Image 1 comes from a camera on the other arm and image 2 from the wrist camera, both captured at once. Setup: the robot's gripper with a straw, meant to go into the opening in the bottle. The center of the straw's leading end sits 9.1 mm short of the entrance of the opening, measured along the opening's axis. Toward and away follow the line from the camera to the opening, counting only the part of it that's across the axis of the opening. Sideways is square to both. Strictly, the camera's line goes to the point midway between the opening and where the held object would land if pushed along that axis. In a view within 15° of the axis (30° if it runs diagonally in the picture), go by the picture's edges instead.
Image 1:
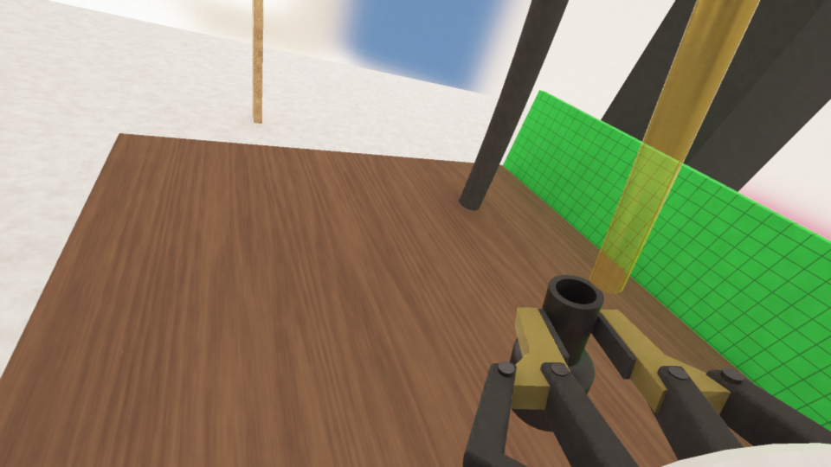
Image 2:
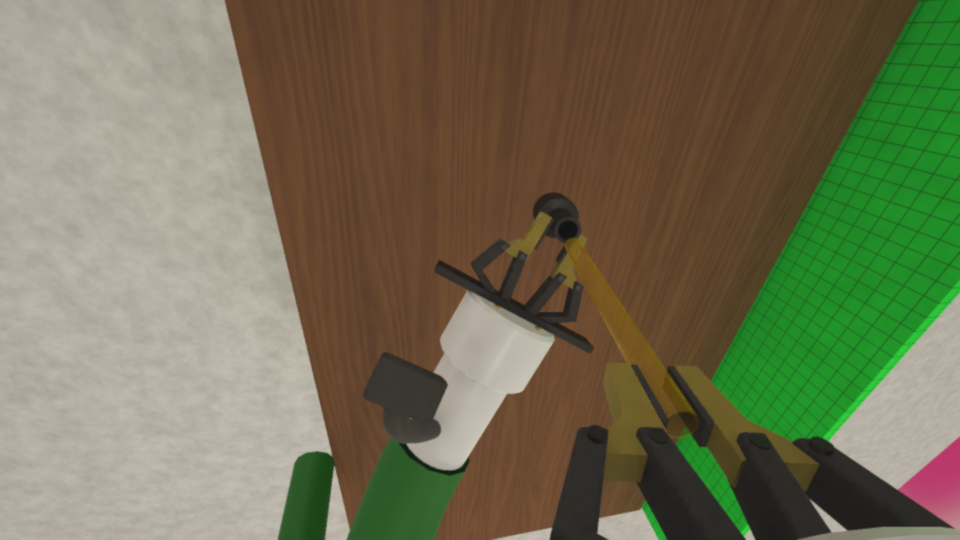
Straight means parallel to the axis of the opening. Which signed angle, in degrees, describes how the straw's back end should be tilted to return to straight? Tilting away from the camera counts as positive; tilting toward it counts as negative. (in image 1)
+2°

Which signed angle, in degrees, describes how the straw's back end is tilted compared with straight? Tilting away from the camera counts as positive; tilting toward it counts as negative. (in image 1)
-2°

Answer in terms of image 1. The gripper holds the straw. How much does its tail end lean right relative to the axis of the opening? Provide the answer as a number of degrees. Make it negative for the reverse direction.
+1

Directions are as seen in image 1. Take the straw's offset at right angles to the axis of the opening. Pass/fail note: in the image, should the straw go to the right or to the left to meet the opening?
To the left

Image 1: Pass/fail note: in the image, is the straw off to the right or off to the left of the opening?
Off to the right
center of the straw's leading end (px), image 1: (606, 282)
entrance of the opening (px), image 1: (575, 290)
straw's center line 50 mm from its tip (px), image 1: (670, 133)
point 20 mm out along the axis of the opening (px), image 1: (591, 245)
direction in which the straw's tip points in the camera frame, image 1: [0.01, 0.83, 0.56]
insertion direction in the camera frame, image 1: [0.00, 0.85, 0.52]
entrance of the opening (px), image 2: (567, 230)
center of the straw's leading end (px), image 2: (572, 245)
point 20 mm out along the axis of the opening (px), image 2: (574, 237)
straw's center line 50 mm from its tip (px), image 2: (589, 273)
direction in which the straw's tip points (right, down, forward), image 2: [0.04, -0.37, 0.93]
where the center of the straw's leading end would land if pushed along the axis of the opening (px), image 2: (569, 241)
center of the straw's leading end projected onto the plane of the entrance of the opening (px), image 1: (598, 303)

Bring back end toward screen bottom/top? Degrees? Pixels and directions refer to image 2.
Toward screen top, 2°
